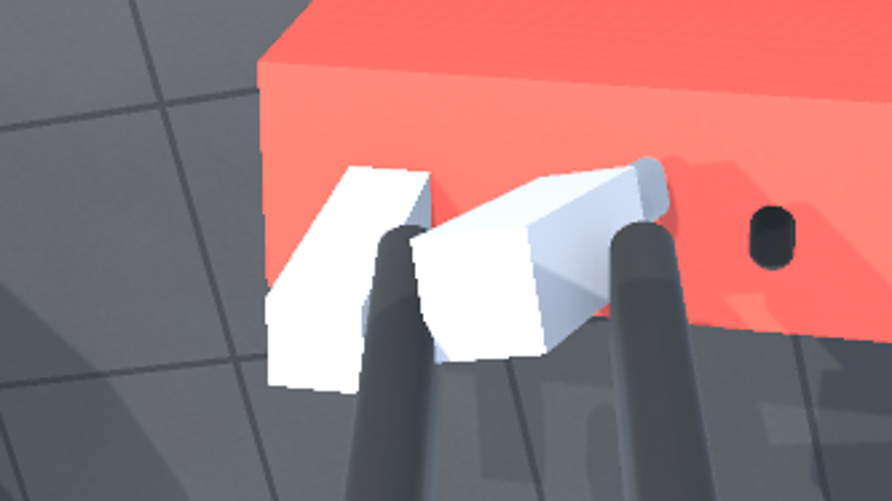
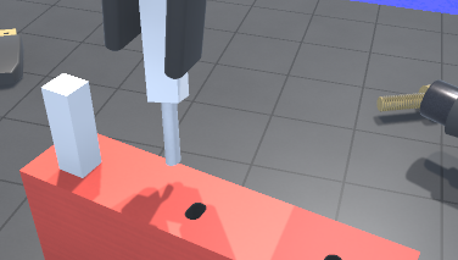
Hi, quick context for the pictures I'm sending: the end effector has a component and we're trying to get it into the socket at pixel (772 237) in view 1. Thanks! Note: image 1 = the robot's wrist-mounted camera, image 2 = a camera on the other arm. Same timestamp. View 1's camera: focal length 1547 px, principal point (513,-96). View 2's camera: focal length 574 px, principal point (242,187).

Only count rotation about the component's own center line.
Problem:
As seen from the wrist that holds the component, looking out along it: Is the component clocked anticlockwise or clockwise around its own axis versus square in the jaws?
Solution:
Anticlockwise
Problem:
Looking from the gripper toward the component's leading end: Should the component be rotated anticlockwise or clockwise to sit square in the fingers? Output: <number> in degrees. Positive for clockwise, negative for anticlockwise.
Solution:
9
